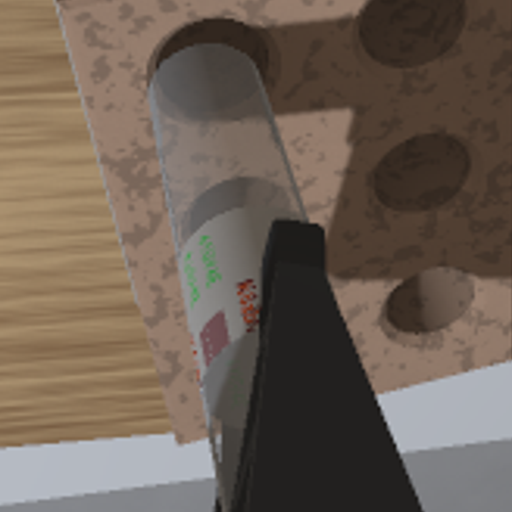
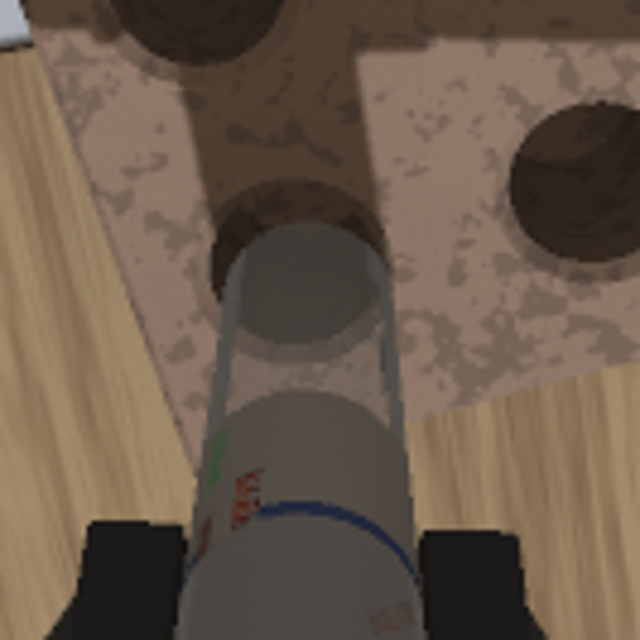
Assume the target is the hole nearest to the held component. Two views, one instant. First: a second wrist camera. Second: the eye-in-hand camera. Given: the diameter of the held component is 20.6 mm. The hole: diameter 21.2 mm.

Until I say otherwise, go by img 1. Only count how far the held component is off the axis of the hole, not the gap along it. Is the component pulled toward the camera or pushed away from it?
pushed
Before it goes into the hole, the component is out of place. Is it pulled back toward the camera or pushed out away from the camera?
Pushed out
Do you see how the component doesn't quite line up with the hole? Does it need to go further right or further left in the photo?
It needs to go further right.
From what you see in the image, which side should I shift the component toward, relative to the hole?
The right
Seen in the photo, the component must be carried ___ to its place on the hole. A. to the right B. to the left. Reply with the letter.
A
